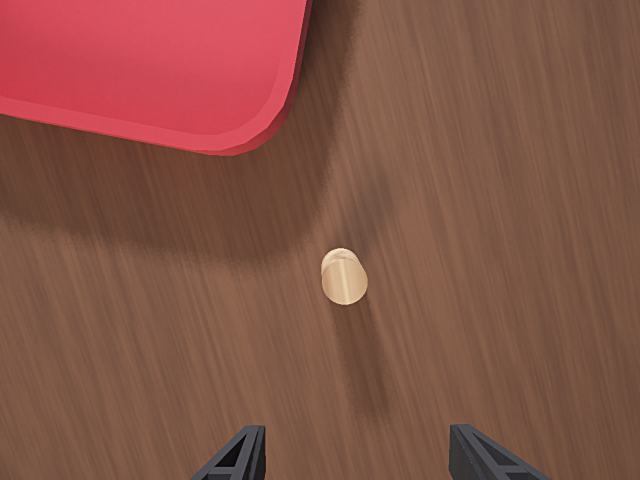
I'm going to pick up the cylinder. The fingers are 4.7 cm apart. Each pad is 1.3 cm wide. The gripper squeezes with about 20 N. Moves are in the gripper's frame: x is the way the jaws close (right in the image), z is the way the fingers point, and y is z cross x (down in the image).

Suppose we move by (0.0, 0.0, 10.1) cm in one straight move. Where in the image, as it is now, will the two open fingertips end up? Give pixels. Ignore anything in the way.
(289, 326) and (387, 326)

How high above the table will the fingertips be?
5.2 cm

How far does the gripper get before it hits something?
All the way
